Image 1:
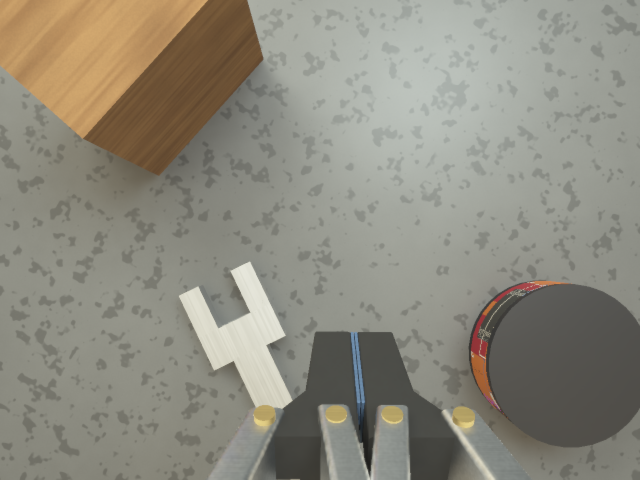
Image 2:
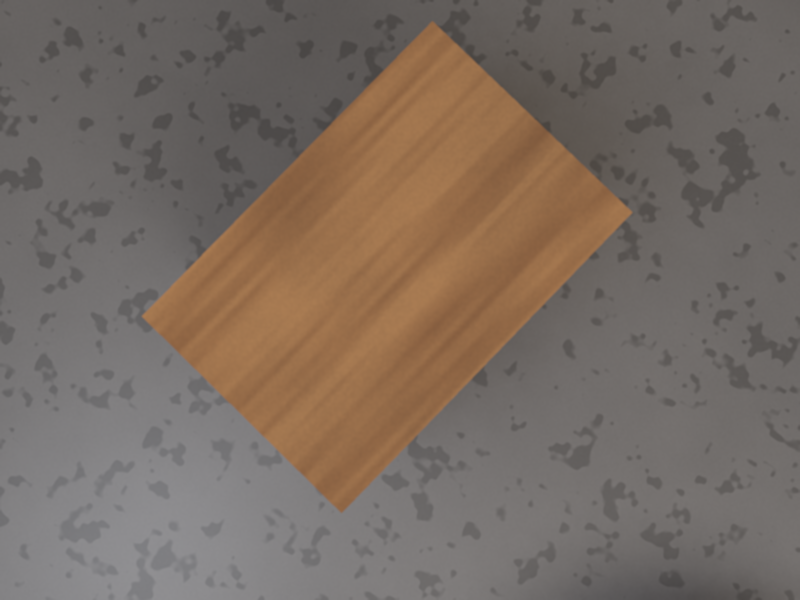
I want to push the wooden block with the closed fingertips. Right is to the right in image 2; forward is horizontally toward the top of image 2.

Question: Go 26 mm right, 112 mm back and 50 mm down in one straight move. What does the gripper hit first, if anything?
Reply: Nothing
